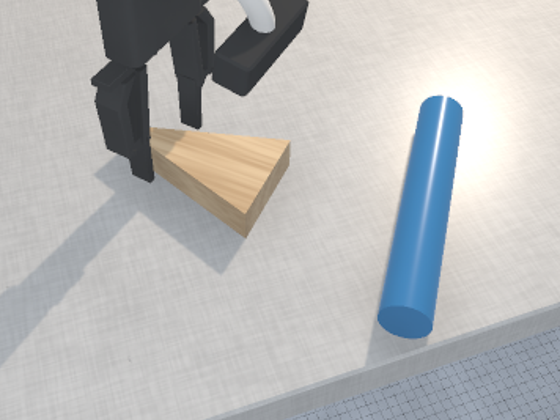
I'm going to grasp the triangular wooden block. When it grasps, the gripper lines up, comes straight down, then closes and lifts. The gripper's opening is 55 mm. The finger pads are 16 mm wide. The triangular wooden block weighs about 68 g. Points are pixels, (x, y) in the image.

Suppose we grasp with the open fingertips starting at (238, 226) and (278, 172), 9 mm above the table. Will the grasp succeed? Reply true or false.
false
